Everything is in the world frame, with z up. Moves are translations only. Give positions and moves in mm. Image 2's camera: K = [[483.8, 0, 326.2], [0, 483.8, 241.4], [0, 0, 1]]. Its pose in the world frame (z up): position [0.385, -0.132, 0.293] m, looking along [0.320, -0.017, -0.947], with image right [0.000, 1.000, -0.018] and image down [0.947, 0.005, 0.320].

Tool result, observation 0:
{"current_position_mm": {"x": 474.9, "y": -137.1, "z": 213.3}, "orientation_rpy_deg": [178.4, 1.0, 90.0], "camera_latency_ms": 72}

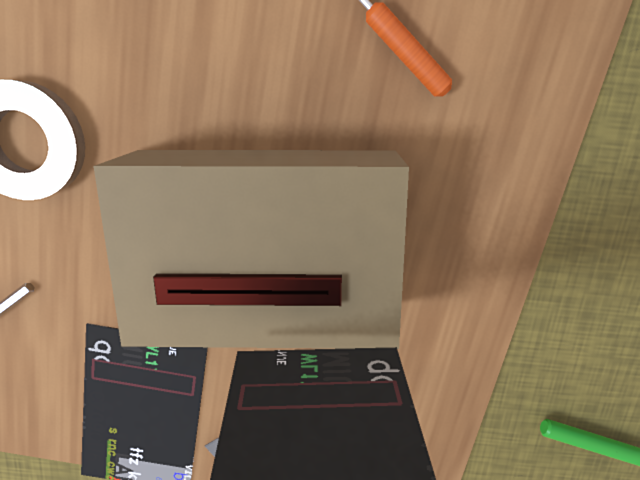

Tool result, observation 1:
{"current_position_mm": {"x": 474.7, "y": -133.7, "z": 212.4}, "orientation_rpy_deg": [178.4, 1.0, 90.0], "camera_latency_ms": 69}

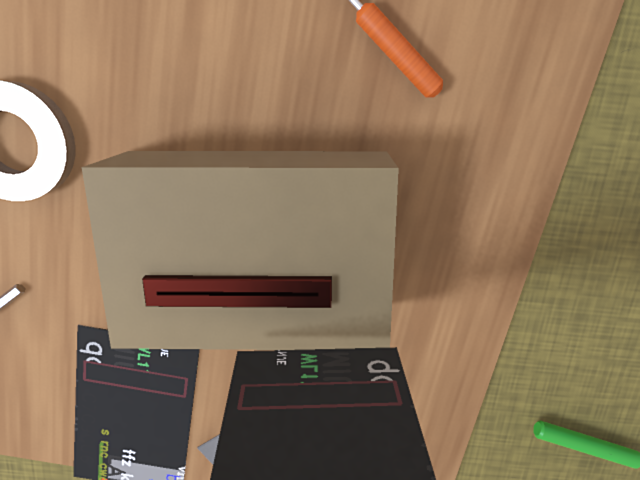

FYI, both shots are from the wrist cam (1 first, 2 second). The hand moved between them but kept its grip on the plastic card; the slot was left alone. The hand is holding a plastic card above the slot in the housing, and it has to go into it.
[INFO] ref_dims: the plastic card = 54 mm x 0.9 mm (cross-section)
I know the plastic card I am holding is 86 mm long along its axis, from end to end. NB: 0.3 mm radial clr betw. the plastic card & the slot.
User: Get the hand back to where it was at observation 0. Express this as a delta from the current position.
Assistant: {"x": 0.2, "y": -3.4, "z": 0.9}
